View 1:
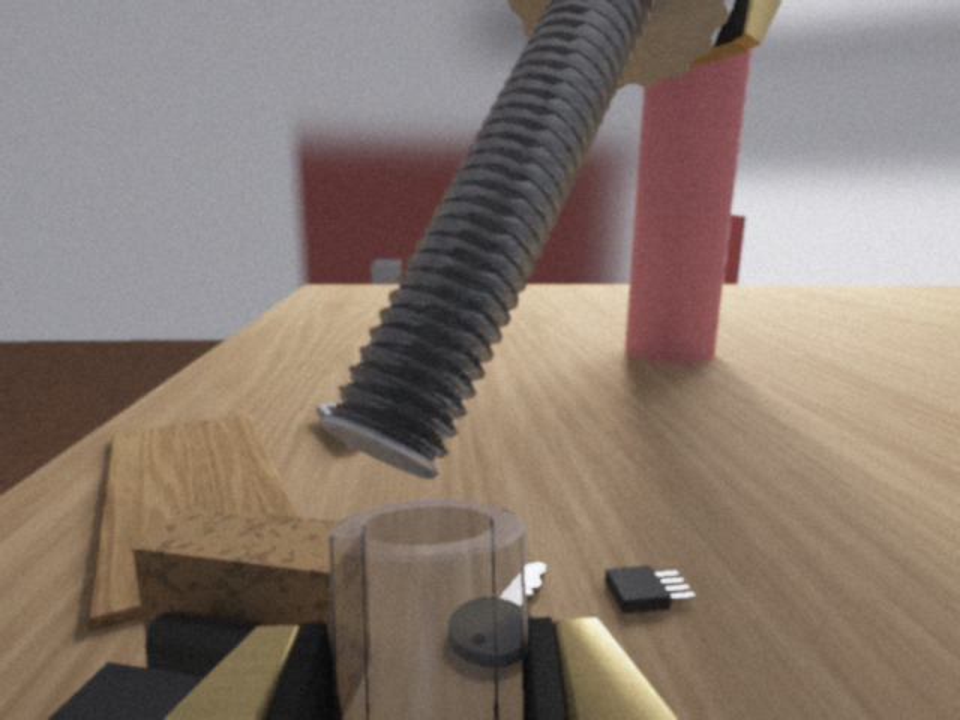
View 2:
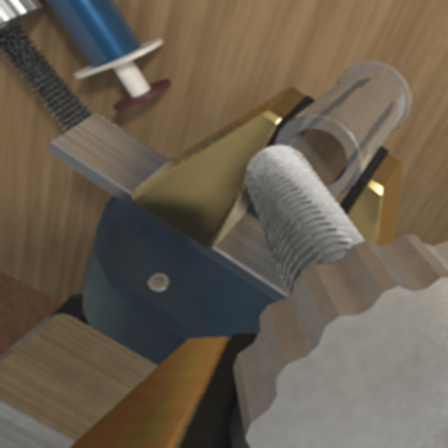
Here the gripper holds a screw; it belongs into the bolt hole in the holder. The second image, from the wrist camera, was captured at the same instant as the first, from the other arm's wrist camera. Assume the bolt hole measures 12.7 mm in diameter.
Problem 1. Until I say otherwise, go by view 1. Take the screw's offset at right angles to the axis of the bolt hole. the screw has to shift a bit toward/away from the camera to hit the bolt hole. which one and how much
away, 2.6 mm
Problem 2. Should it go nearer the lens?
No
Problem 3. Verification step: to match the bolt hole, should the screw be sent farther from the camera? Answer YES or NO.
YES
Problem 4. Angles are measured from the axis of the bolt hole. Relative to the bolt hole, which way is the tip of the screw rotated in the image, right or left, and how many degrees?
Left, 27.8 degrees
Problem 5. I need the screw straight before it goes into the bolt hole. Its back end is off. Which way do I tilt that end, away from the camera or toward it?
Toward the camera.
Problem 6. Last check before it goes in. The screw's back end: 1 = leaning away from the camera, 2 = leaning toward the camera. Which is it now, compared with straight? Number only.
1
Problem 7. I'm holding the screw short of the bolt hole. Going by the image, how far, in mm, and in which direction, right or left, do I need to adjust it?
4.5 mm, right
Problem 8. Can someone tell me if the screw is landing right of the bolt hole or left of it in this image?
It's landing left of it.
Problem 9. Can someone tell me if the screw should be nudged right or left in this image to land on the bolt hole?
It should be nudged right.
